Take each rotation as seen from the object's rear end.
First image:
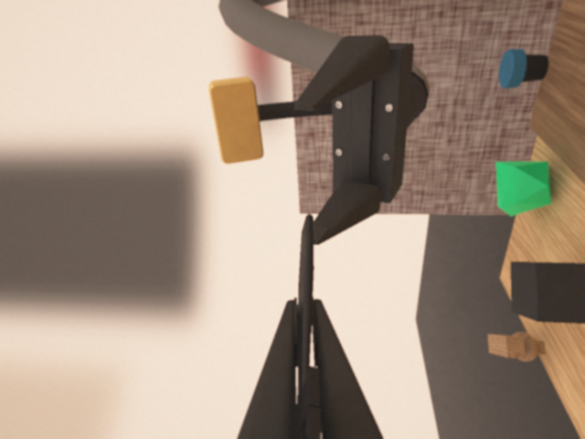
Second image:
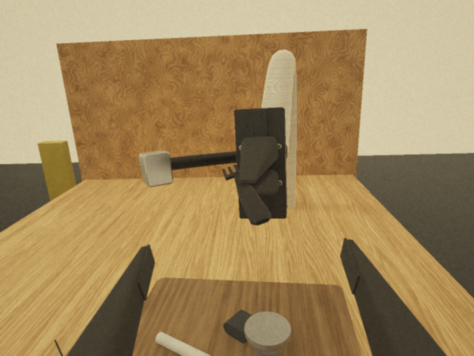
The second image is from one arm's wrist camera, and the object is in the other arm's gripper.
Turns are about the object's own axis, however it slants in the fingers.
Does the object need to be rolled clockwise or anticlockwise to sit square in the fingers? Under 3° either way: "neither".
anticlockwise
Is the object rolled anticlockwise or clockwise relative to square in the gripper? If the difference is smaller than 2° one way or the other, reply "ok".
clockwise
